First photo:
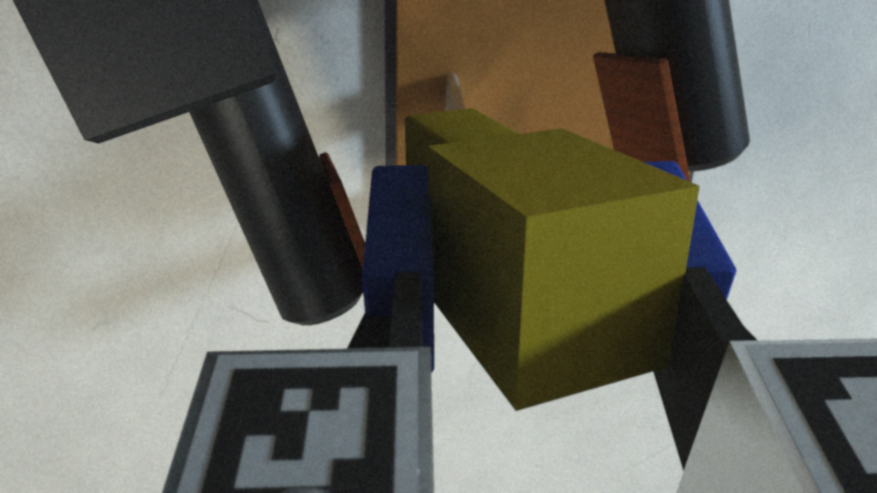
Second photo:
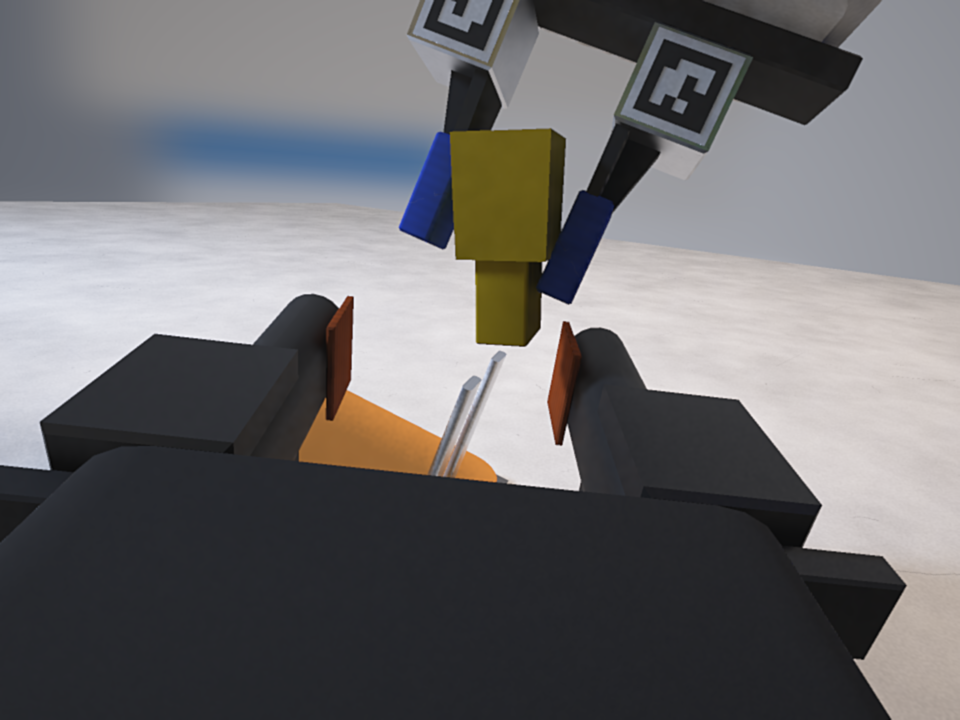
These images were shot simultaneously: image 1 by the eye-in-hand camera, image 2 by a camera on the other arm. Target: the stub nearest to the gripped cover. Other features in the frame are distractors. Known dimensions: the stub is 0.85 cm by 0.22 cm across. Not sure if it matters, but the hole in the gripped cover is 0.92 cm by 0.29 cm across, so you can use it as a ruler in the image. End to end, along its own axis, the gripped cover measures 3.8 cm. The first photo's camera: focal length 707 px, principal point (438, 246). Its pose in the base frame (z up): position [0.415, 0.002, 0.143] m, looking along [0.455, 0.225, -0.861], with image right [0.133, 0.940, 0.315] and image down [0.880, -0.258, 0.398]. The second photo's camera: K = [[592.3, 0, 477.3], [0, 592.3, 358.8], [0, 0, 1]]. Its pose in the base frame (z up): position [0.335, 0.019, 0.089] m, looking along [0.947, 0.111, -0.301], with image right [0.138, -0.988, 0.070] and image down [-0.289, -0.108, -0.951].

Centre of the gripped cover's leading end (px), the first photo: (440, 170)
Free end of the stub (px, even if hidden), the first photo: (462, 151)
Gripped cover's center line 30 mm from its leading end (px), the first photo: (560, 265)
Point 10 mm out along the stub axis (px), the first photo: (466, 172)
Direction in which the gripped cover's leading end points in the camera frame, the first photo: [-0.39, -0.40, 0.83]
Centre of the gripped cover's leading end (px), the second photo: (509, 336)
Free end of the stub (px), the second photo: (472, 382)
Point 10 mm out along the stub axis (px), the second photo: (488, 341)
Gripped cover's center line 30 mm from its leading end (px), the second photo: (511, 178)
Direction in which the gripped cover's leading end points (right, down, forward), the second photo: [0.01, 0.96, 0.27]
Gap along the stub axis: 13 mm
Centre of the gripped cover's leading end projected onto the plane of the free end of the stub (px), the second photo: (486, 392)
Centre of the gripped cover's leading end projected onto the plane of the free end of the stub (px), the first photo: (437, 143)
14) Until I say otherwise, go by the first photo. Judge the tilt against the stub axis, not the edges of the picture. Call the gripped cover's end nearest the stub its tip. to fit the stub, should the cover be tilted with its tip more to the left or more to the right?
right
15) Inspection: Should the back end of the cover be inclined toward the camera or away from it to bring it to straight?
The back end should be inclined 4° toward the camera.
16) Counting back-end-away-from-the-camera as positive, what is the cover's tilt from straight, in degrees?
4 degrees
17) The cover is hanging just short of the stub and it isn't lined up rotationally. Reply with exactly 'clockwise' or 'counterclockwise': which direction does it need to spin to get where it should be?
clockwise
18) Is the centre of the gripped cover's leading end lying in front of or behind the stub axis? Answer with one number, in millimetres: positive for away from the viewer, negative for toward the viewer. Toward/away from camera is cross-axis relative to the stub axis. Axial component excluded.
-2
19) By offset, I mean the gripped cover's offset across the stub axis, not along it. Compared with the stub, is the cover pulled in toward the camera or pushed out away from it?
Pulled in
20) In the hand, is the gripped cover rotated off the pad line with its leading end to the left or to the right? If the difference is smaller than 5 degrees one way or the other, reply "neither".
Left
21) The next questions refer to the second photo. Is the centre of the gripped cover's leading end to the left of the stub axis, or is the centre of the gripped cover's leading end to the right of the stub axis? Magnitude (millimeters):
Right, 4 mm
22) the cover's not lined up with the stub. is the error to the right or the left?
to the right
